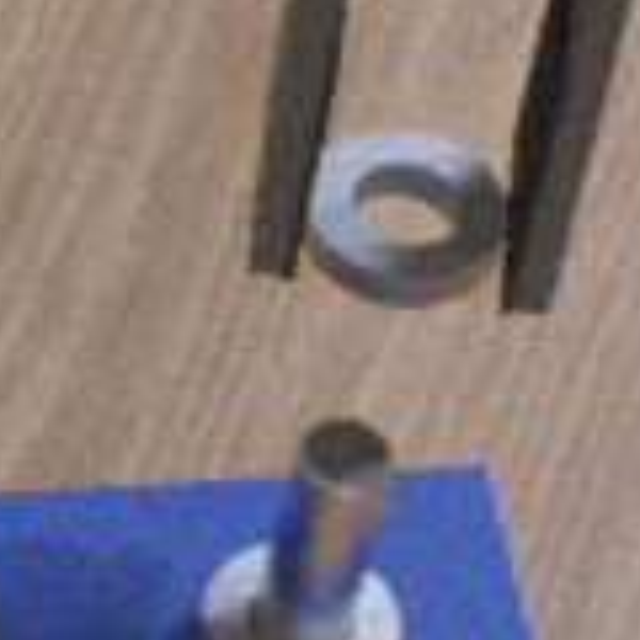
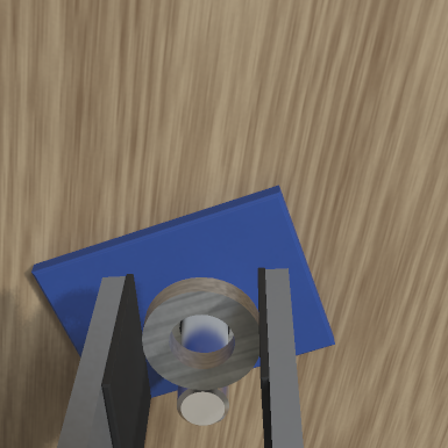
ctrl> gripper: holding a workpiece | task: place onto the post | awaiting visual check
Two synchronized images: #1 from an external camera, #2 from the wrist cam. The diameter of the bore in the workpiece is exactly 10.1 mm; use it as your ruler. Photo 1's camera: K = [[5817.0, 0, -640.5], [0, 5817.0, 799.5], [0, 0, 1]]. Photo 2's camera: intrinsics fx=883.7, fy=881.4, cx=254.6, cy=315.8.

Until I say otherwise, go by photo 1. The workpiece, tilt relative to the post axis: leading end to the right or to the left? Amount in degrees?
right, 1.4°
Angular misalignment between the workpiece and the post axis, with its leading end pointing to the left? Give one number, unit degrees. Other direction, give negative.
-1.4
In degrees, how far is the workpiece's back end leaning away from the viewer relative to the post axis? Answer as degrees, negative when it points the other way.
1.3
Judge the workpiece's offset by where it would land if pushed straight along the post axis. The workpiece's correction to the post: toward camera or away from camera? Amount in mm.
Toward camera, 22 mm.
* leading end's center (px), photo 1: [398, 236]
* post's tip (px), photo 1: [347, 452]
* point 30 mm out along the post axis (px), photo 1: [407, 231]
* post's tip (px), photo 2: [202, 408]
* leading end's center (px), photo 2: [203, 326]
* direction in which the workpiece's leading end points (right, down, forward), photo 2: [-0.01, -0.54, 0.84]
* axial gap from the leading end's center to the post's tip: 6 mm
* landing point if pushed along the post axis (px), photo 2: [203, 306]
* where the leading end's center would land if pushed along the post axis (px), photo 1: [387, 276]
